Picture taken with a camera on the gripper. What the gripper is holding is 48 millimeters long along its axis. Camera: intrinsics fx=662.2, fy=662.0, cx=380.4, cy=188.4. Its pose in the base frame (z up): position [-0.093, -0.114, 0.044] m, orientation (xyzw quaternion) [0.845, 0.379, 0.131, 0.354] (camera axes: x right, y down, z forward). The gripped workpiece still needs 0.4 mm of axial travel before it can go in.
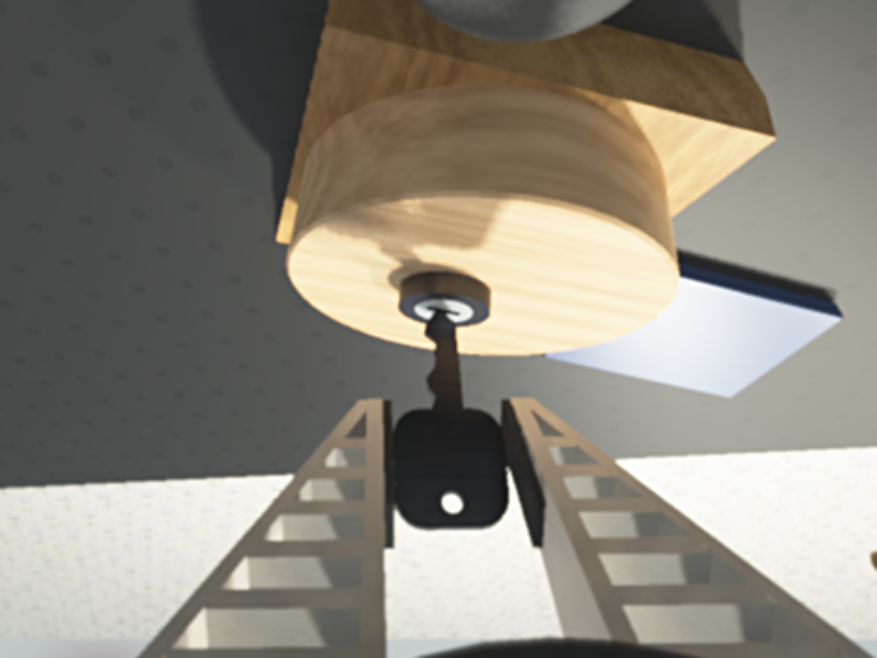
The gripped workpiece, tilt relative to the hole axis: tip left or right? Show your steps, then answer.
Tip at (438, 314)
30 mm back along its center line: (447, 436)
If it were straight, that would be at (430, 441)
The difference has a component of 16.7 px right
At about 4.56 px/mm, that's 16.7 / 4.56 = 3.7 mm
Its back end leans asin(3.7 / 30) = 7° that way, so its tip points left
=> left
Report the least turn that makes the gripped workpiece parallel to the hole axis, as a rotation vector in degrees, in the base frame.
[10, 1, -1]
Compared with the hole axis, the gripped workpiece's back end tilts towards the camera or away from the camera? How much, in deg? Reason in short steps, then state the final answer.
If it were straight, the gripped workpiece would be seen about 69° from end-on
It's seen about 62° from end-on
Its back end leans 69 - 62 = 7° towards the camera, so its tip points away from the camera
=> towards, 7°
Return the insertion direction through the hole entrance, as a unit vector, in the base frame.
[-0.14, 0.21, -0.97]
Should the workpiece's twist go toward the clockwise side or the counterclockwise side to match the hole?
clockwise
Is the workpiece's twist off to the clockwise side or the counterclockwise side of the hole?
counterclockwise
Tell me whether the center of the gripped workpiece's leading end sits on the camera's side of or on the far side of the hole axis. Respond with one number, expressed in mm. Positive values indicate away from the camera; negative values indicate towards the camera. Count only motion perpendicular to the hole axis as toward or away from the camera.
1.2
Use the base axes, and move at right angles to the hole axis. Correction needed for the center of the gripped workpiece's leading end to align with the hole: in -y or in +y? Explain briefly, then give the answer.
Move right ≈ 1.2 mm, along [0.66, 0.75, 0.07]
Move away from the camera ≈ -1.2 mm, along [0.74, -0.63, -0.24]
y: 1.2 × 0.75 + -1.2 × -0.63 = 1.7 mm
=> +y
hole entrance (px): (443, 311)
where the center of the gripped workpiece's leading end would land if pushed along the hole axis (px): (438, 312)
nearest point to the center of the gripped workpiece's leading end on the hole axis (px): (443, 312)
